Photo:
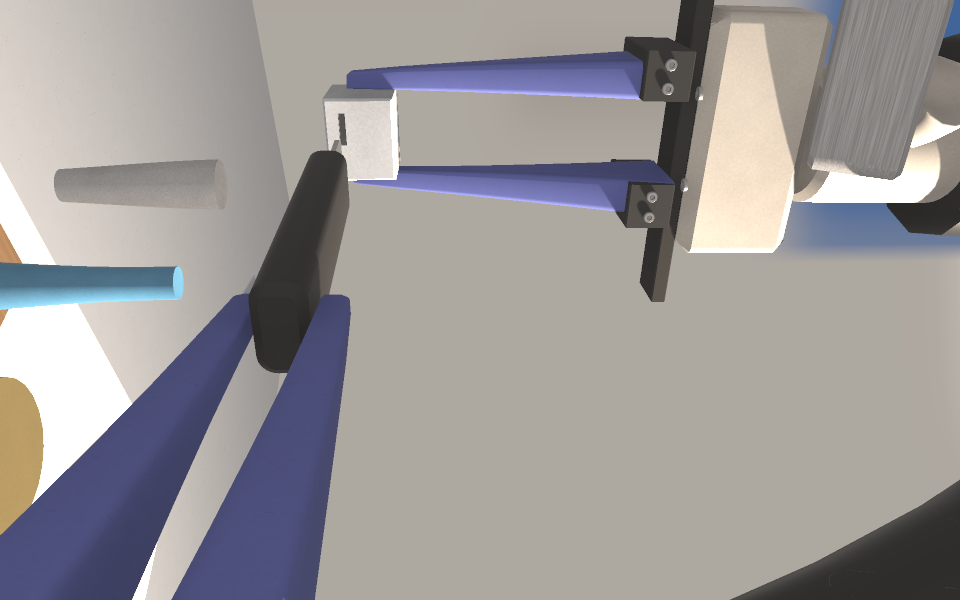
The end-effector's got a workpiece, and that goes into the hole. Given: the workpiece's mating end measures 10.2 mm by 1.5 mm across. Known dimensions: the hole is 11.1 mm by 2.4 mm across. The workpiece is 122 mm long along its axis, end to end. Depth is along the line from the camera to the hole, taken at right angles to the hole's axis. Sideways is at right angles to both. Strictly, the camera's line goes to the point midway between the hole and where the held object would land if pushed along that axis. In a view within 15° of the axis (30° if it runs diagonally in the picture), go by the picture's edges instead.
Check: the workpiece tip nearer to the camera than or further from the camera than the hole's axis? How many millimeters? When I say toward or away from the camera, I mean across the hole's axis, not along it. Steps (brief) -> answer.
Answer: Tip at (340, 148), hole at (342, 129)
Gap along the axis ≈ 14.4 mm
Pushed straight in, it lands at (346, 137)
Its miss has a component of 4.9 px further from the camera
Scale that way ≈ 2.8 px/mm
Offset = 4.9 / 2.8 = 1.8 mm
Answer: Further, 1.8 mm

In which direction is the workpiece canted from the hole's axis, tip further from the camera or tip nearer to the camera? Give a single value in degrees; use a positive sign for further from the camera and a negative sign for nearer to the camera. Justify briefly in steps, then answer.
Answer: Tip at (340, 148)
50 mm back along its center line: (323, 200)
If it were straight, that would be at (315, 201)
The difference has a component of 3.8 px nearer to the camera
At about 3.44 px/mm, that's 3.8 / 3.44 = 1.1 mm
Its back end leans asin(1.1 / 50) = 1° that way, so its tip points further from the camera
Answer: 1

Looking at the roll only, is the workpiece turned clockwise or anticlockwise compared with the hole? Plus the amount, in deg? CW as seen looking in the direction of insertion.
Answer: Clockwise, 1°

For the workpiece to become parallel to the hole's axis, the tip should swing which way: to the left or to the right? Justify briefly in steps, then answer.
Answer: Tip at (340, 148)
50 mm back along its center line: (323, 200)
If it were straight, that would be at (315, 201)
The difference has a component of 7.1 px to the right
At about 3.83 px/mm, that's 7.1 / 3.83 = 1.9 mm
Its back end leans asin(1.9 / 50) = 2° that way, so its tip points to the left
Answer: Right
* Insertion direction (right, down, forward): [-0.03, -0.46, 0.89]
